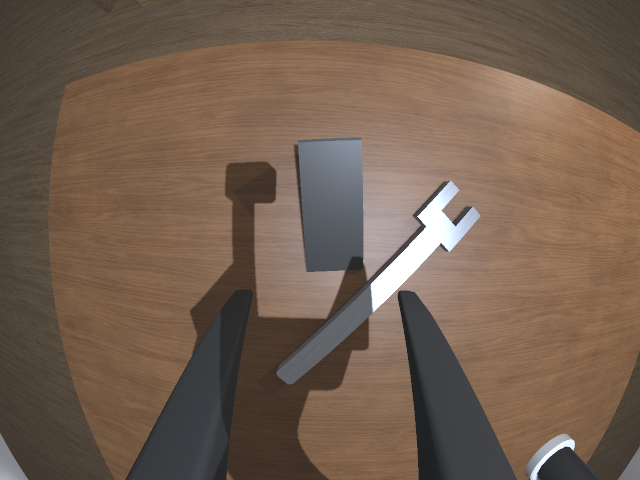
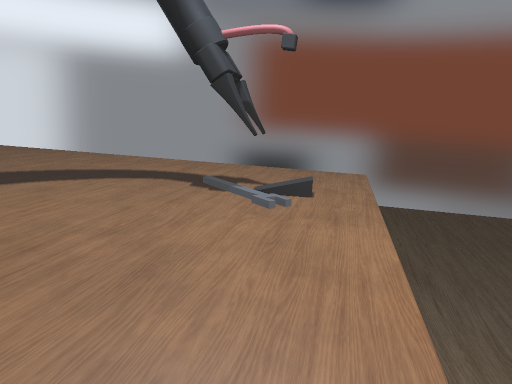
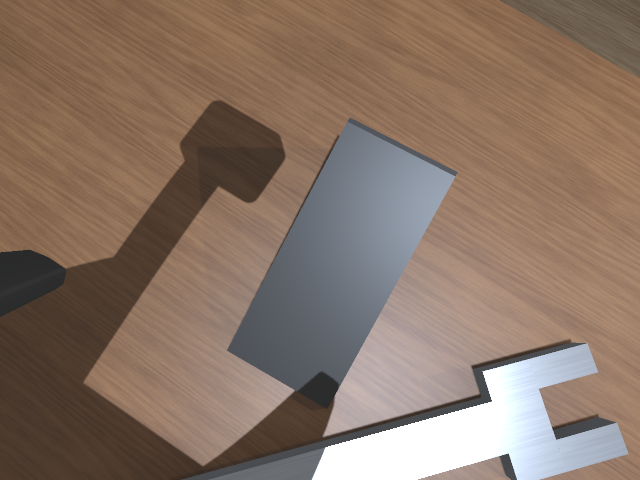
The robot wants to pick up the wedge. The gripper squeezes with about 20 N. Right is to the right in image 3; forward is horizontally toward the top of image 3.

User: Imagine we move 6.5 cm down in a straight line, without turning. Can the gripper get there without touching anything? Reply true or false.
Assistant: true
